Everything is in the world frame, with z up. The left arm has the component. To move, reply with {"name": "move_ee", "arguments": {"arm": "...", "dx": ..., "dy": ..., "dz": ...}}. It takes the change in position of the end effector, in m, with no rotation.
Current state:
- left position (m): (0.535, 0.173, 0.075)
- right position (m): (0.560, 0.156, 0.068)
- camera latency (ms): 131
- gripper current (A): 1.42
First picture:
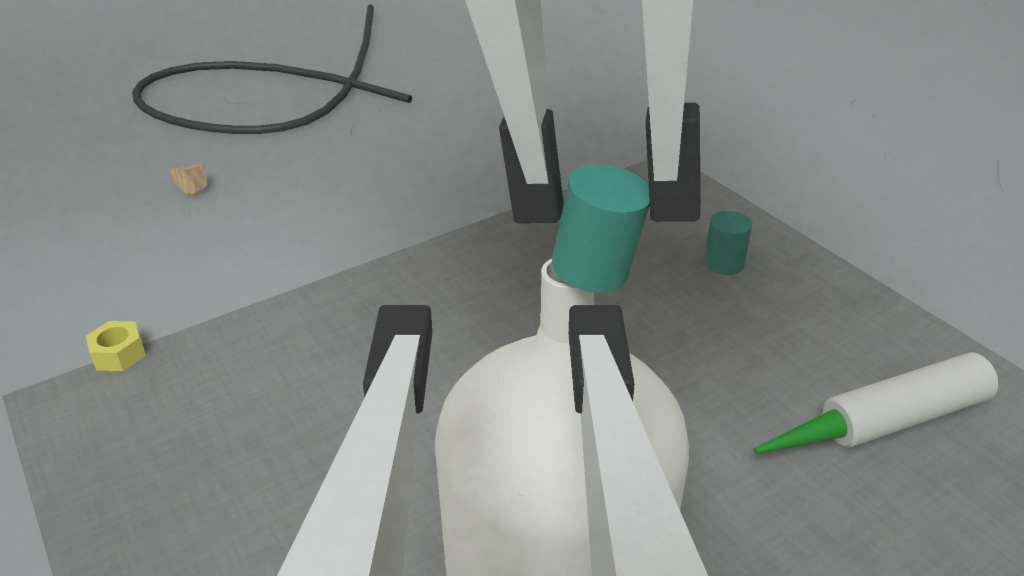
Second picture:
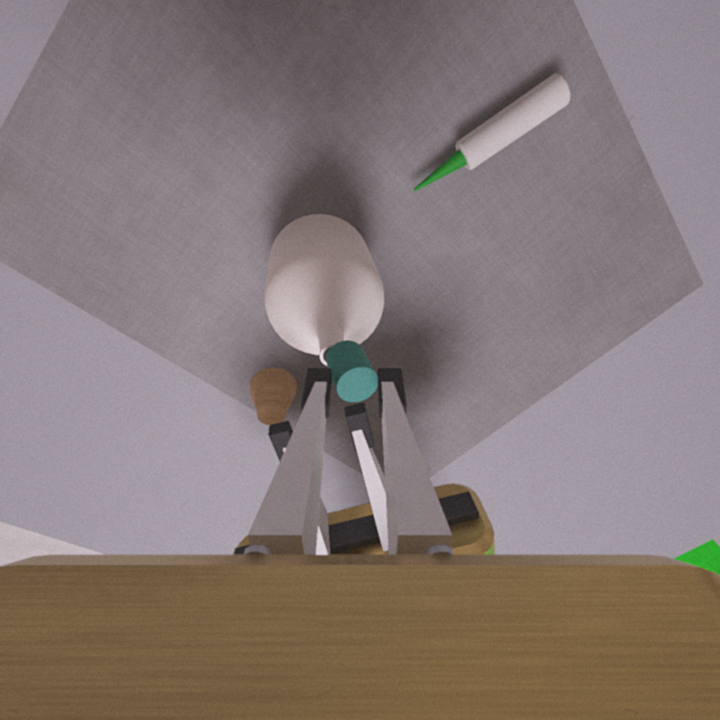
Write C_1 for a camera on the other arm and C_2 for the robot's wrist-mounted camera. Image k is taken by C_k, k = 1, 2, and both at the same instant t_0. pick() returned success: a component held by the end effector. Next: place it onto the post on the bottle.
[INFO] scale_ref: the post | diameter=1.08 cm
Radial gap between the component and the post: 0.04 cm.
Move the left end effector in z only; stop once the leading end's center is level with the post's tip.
{"name": "move_ee", "arguments": {"arm": "left", "dx": 0.000, "dy": 0.000, "dz": -0.001}}
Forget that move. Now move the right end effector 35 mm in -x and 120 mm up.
{"name": "move_ee", "arguments": {"arm": "right", "dx": -0.035, "dy": 0.000, "dz": 0.120}}
